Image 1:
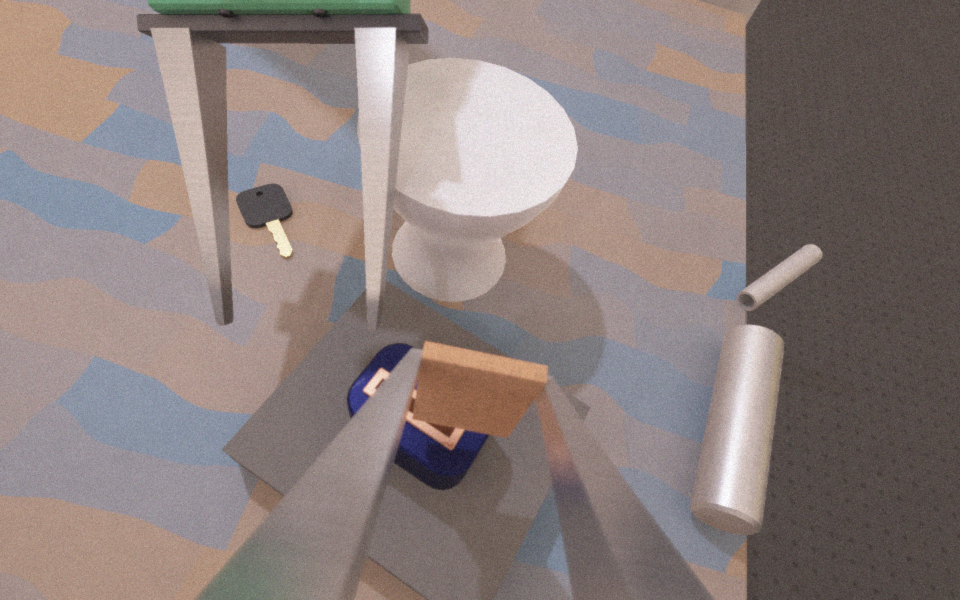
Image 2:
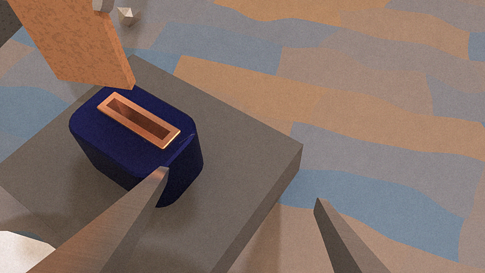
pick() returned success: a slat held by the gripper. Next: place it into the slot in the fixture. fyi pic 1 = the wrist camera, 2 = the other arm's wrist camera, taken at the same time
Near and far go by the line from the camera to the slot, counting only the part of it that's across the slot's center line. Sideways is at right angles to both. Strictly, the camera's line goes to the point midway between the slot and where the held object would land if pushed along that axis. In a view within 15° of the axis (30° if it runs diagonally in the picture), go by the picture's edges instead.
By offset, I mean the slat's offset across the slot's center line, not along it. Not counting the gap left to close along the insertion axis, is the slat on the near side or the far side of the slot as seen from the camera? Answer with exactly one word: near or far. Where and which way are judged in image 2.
far
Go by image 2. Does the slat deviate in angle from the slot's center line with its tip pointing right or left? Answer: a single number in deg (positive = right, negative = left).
1
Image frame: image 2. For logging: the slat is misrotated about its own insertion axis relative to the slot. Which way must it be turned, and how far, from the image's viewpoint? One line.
clockwise 23 degrees
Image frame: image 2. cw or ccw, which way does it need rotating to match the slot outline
cw
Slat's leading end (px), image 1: (461, 422)
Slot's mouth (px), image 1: (415, 407)
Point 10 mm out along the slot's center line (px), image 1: (416, 398)
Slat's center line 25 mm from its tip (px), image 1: (471, 397)
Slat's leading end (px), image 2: (96, 80)
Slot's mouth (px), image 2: (137, 118)
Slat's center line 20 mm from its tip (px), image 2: (78, 45)
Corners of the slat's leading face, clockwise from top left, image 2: (63, 71), (136, 81), (131, 90), (58, 79)
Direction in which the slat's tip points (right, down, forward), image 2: [0.05, 0.56, 0.83]
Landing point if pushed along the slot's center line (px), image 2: (107, 101)
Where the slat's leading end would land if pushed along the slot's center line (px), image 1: (457, 432)
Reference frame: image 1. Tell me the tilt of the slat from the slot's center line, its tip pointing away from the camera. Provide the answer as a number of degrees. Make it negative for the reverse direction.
-1
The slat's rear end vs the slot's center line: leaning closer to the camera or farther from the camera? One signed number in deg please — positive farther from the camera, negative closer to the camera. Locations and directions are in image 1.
1
